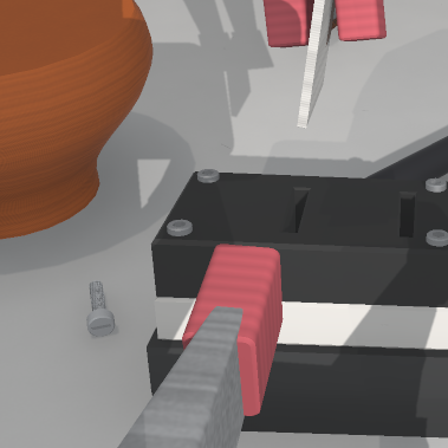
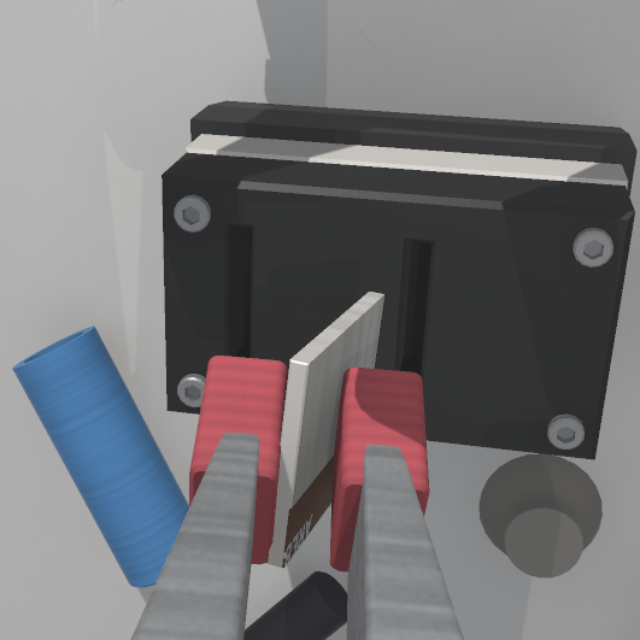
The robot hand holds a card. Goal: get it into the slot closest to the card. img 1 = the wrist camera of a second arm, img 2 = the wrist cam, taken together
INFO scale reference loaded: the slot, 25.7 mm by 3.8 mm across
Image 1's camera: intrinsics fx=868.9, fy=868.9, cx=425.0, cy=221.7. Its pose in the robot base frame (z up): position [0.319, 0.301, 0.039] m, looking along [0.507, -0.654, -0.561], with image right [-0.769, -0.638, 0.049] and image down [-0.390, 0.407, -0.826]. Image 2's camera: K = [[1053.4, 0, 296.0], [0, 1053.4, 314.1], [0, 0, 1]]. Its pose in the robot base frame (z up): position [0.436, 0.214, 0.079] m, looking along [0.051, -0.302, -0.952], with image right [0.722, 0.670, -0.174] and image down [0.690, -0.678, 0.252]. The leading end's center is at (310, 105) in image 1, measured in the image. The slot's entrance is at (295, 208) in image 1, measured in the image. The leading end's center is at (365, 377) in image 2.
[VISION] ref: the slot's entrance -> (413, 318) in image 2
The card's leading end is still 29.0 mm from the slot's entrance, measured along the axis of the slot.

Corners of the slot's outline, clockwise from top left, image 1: (294, 188), (309, 188), (297, 231), (281, 231)
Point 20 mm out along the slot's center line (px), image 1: (294, 135)
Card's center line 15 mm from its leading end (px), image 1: (319, 46)
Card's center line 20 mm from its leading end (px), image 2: (320, 429)
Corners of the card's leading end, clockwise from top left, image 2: (369, 291), (385, 294), (361, 461), (346, 457)
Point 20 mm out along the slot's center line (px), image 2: (402, 373)
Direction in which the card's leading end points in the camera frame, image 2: [0.32, -0.24, 0.91]
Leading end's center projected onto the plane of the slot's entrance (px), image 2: (387, 298)
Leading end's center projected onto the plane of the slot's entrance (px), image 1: (311, 214)
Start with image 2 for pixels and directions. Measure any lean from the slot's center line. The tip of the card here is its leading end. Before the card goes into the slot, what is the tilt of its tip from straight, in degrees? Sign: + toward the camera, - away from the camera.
-6.0°
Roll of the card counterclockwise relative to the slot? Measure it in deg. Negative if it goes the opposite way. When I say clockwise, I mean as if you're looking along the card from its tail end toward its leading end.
-3.0
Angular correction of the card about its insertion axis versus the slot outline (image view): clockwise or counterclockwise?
counterclockwise
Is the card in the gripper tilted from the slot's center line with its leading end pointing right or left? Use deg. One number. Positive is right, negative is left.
9.8
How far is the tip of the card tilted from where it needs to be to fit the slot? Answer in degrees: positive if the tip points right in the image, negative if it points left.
+9.8°
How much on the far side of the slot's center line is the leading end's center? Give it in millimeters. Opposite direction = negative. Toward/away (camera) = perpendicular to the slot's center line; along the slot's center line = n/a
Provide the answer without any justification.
-2.4
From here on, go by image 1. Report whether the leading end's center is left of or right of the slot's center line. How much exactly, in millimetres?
Right, 4.0 mm
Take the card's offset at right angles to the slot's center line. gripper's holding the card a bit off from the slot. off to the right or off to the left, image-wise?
to the right
